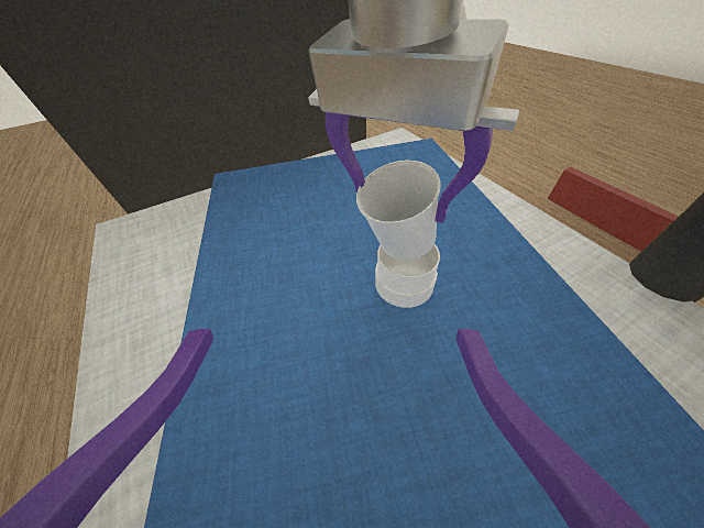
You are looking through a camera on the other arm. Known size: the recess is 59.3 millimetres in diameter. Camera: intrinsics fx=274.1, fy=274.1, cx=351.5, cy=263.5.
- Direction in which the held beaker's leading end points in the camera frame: [0.30, 0.50, 0.81]
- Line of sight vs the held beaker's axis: 37°

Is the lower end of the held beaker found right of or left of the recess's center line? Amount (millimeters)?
Left, 3 mm
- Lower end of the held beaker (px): (407, 237)
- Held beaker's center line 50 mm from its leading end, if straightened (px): (413, 195)
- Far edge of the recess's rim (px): (411, 233)
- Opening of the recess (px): (408, 253)

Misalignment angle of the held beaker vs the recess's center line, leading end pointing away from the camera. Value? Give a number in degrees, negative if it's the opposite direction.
12

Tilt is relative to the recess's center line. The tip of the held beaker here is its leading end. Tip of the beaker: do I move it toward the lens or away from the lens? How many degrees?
Toward the lens, 12°
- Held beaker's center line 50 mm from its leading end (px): (399, 202)

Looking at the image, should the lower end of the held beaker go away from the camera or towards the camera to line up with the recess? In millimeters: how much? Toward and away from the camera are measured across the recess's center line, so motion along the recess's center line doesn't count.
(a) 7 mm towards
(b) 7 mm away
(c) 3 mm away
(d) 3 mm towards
a
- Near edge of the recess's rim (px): (405, 275)

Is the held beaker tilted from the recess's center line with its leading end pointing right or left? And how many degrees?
Right, 12°

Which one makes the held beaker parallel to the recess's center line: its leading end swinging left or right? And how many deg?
Left, 12°
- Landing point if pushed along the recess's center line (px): (406, 247)
